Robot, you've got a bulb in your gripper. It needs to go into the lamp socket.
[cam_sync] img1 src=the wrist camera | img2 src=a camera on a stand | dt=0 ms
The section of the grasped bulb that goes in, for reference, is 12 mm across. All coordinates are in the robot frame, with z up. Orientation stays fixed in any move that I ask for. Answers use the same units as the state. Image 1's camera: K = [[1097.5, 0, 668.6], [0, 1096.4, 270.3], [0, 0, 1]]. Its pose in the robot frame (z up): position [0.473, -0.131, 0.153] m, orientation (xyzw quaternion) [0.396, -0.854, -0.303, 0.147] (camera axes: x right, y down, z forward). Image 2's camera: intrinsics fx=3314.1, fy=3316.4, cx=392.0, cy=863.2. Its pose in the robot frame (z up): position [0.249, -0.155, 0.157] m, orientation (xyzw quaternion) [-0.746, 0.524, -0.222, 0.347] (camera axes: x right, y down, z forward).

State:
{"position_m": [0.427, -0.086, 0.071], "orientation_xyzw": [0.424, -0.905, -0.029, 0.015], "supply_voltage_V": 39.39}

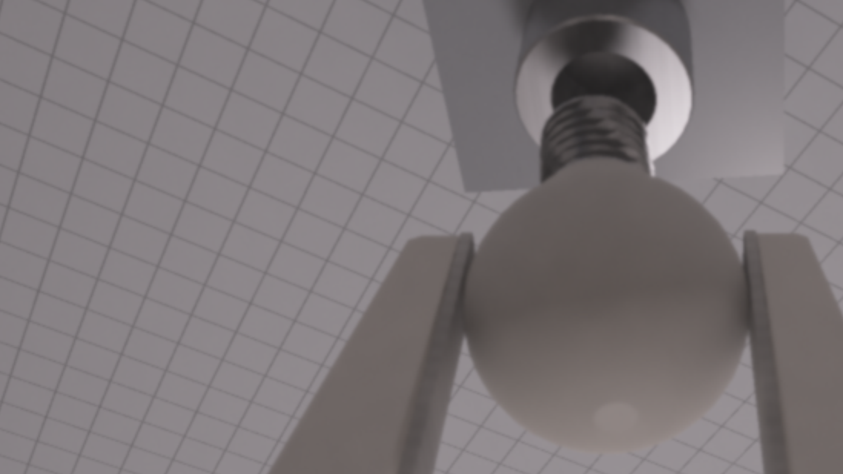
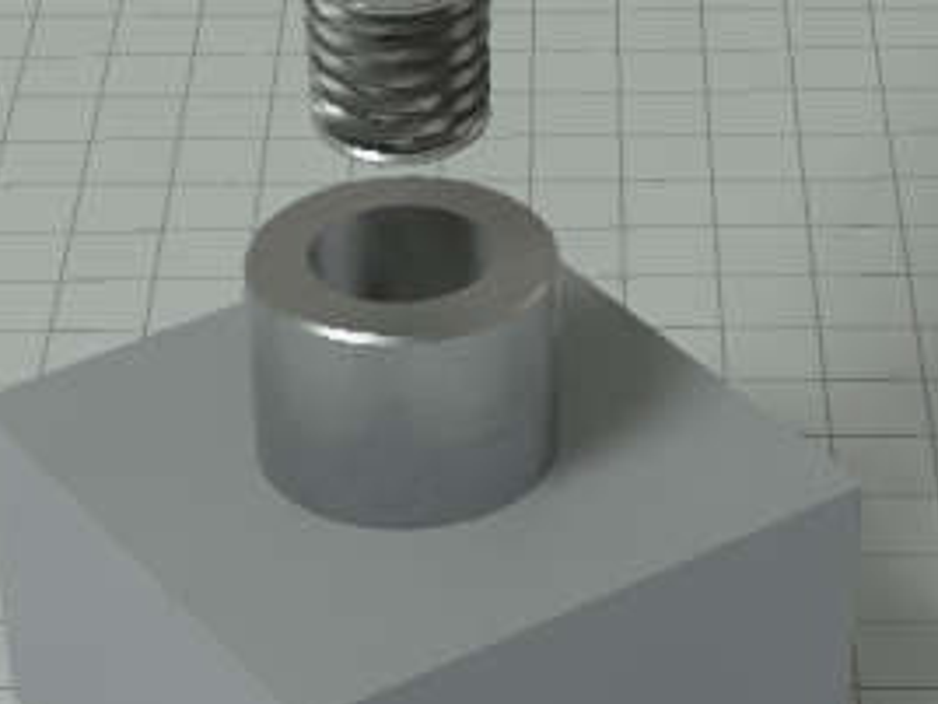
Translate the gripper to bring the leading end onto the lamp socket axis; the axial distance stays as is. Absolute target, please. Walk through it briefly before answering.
Now at [0.427, -0.086, 0.071]
Move by [-0.001, 0.000, 0.000]
x: 0.427 - 0.001 = 0.426
y: -0.086 + 0.000 = -0.086
z: 0.071 + 0.000 = 0.071
Answer: [0.426, -0.086, 0.071]
